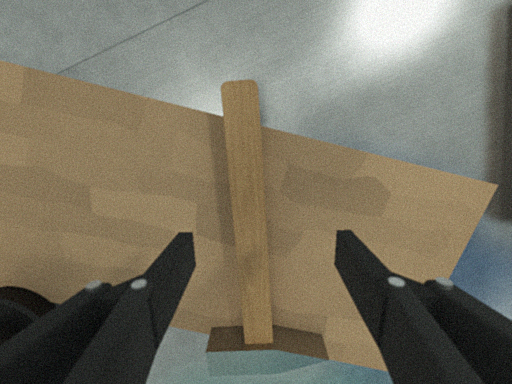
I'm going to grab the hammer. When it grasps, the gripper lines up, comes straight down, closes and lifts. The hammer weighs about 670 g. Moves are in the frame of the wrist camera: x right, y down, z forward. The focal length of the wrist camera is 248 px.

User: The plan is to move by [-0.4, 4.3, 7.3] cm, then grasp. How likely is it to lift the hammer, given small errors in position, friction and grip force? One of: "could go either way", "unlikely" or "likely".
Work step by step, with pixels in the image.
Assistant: Open fingertips: [211, 281] and [301, 280]
Their height above the table: 3.3 cm
Way in: clear.
Between the pads: nothing. They close 1.1 cm short of it.
Answer: unlikely

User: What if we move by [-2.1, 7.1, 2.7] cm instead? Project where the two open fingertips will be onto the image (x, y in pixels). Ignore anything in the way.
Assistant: [171, 352] and [287, 351]

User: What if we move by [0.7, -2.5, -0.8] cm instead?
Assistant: [205, 201] and [356, 199]
